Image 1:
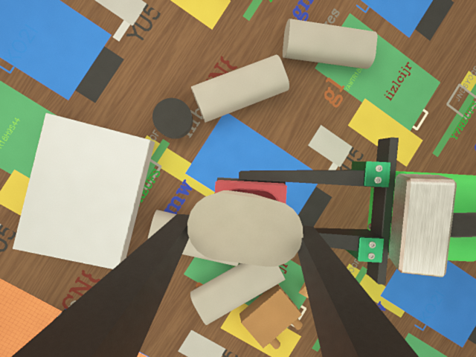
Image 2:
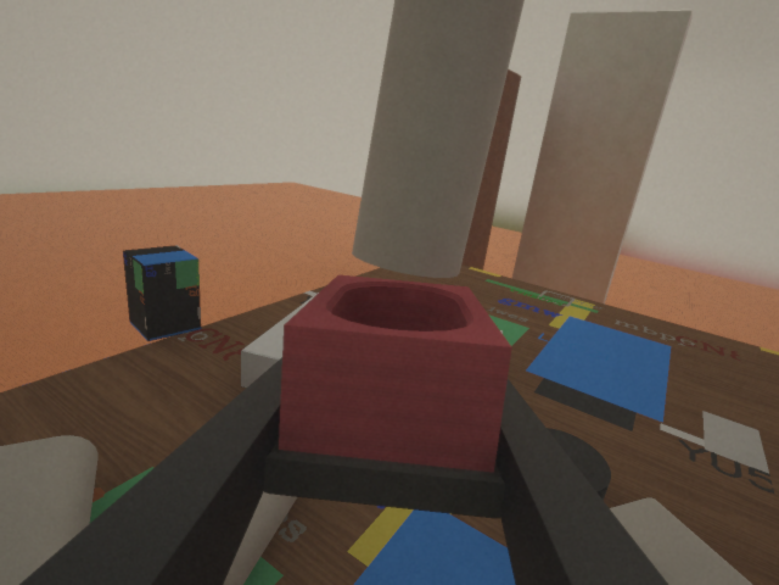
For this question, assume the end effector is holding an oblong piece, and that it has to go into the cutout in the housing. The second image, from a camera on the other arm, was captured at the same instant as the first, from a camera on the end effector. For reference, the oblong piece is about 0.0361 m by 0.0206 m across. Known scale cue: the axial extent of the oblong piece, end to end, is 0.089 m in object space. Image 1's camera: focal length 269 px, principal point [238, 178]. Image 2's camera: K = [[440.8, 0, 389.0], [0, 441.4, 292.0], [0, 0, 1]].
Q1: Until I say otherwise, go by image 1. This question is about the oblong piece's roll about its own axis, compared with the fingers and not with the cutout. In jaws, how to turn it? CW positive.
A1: -3°
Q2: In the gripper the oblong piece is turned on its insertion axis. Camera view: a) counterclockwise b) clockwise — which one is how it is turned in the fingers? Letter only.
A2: b
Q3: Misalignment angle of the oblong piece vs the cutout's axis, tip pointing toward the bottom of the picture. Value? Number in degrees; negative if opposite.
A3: 6
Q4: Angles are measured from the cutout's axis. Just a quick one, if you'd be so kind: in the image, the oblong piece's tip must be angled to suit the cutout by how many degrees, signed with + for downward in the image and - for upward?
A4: -6°
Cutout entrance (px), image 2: [400, 300]
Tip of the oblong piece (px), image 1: [238, 208]
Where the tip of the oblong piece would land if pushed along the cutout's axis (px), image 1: [238, 205]
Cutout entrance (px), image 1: [249, 207]
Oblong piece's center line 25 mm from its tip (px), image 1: [239, 211]
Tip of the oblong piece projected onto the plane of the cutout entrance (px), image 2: [405, 294]
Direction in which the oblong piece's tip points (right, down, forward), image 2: [-0.19, 0.95, 0.26]
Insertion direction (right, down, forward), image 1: [0.05, -0.07, 1.00]
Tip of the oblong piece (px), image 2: [409, 255]
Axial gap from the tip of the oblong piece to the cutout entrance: 8 mm
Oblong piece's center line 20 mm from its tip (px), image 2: [430, 155]
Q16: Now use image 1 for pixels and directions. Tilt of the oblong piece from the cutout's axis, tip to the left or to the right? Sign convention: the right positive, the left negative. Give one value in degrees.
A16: -4
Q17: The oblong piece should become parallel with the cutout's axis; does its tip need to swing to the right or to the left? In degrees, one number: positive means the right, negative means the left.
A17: 4
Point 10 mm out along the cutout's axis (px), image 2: [405, 249]
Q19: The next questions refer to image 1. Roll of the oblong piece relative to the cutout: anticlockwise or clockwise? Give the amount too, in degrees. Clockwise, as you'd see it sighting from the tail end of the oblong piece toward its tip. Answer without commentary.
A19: Clockwise, 5°
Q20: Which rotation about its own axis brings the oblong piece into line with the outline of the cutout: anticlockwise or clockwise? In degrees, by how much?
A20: Anticlockwise, 5°
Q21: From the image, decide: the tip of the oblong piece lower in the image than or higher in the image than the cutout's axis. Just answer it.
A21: Higher
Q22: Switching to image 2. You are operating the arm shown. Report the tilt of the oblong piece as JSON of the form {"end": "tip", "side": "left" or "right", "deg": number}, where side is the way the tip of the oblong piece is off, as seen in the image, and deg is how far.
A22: {"end": "tip", "side": "left", "deg": 6}
